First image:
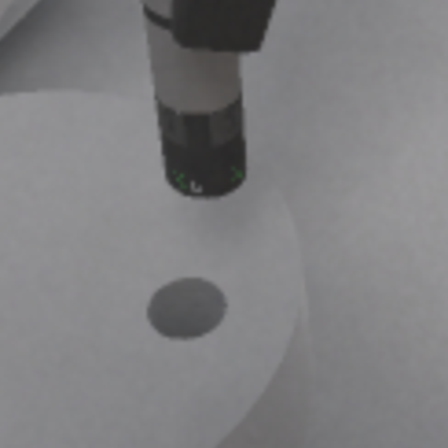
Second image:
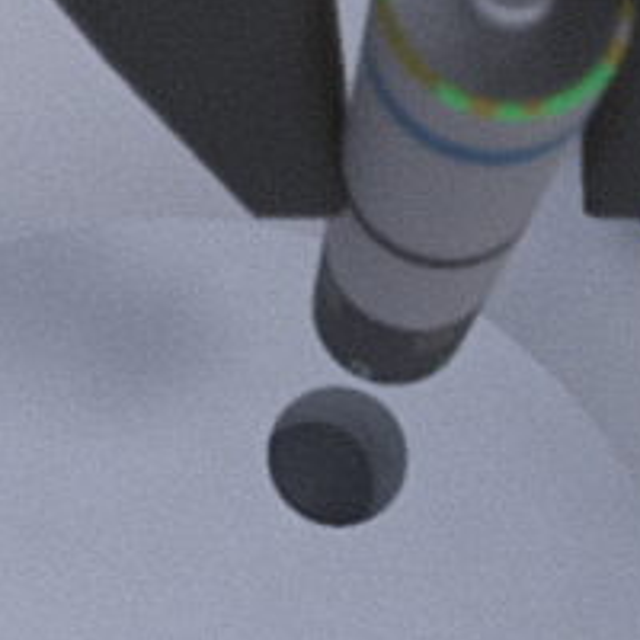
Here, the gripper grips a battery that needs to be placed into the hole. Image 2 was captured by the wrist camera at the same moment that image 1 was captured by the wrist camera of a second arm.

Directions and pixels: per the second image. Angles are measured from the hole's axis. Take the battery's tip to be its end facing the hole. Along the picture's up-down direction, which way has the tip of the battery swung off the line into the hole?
Downward
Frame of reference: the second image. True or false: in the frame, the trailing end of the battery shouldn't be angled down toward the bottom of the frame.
False
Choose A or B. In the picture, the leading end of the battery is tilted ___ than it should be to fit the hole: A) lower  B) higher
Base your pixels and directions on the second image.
A
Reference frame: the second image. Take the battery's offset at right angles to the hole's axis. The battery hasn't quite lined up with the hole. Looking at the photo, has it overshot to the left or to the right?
It has overshot to the right.
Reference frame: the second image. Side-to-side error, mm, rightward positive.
0.6 mm
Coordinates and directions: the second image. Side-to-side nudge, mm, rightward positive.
-0.6 mm
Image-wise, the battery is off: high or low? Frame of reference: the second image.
High
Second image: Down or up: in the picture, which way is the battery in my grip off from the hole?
up
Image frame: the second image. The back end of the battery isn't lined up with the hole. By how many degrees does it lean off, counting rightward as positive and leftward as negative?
-2°
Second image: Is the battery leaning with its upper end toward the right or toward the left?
Its upper end is leaning toward the left.
